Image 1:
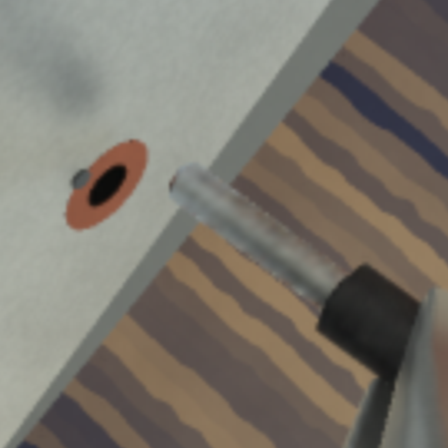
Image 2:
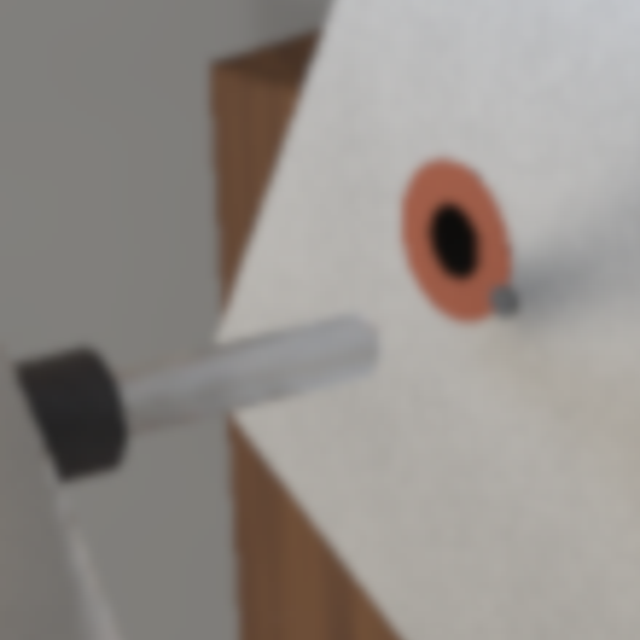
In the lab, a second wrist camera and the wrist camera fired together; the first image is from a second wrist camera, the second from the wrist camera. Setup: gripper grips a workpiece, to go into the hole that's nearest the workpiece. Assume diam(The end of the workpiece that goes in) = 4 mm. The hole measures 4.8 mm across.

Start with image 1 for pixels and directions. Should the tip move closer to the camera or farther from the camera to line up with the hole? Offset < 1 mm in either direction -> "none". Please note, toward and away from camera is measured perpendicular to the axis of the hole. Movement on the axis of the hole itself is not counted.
Farther
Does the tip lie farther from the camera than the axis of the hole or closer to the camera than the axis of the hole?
Closer
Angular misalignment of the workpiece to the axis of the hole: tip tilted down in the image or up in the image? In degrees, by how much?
Down, 3°
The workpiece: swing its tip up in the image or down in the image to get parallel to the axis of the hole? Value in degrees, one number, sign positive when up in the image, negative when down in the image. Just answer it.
3
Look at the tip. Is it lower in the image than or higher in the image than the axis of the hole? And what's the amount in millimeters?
Higher, 4.6 mm
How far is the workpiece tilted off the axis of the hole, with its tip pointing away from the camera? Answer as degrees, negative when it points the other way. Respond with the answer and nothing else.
-5
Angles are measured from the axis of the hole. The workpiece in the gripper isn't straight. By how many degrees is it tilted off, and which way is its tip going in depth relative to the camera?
5°, tip toward the camera
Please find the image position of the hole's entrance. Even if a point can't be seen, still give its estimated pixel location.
(107, 185)
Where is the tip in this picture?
(179, 177)
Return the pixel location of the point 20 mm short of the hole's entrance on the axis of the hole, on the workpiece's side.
(270, 323)
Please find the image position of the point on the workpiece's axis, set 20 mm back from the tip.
(360, 311)
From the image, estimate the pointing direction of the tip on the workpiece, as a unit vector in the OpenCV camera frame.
[-0.80, -0.59, 0.11]
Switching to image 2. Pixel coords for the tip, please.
(367, 343)
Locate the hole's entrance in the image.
(454, 241)
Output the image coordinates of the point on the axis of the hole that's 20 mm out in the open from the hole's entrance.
(174, 321)
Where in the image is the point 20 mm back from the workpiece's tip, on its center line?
(65, 416)
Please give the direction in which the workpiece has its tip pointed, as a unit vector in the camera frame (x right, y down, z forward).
[0.91, -0.23, 0.34]
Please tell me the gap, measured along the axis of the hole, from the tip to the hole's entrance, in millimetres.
5.8 mm
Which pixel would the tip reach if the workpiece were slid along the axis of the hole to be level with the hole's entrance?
(444, 319)
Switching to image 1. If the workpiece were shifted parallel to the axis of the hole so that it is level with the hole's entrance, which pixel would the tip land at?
(131, 137)
